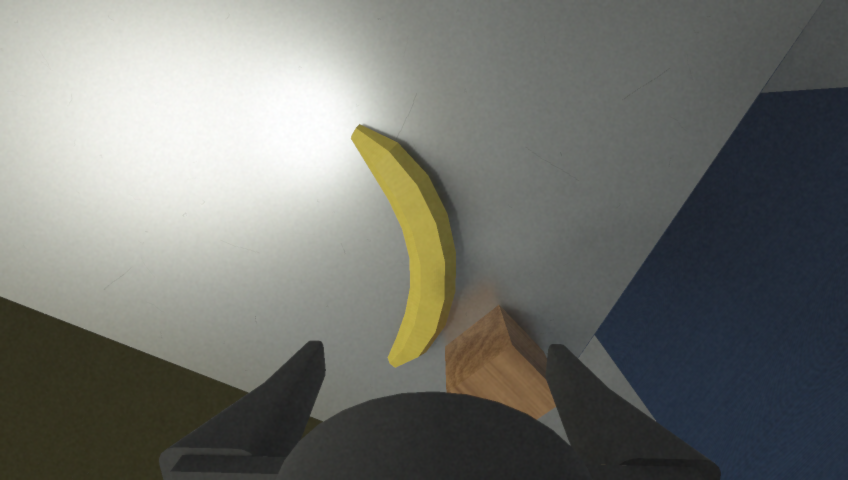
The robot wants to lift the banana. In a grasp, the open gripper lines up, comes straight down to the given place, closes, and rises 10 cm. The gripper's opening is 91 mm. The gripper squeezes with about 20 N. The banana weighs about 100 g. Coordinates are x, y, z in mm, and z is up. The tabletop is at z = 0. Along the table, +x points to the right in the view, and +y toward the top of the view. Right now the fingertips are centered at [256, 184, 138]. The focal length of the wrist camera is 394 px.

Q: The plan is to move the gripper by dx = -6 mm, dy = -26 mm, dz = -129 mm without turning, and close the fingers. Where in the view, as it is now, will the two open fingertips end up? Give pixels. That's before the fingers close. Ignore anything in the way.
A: [365, 286] and [488, 287]

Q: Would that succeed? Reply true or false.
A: true

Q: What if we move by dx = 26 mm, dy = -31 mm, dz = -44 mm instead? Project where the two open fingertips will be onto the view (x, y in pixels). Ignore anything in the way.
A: [398, 360] and [568, 363]

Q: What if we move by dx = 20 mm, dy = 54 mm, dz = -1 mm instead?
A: [366, 232] and [615, 233]

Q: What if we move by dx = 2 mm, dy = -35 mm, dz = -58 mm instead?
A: [359, 351] and [517, 353]

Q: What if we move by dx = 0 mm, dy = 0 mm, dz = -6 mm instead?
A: [328, 349] and [542, 352]
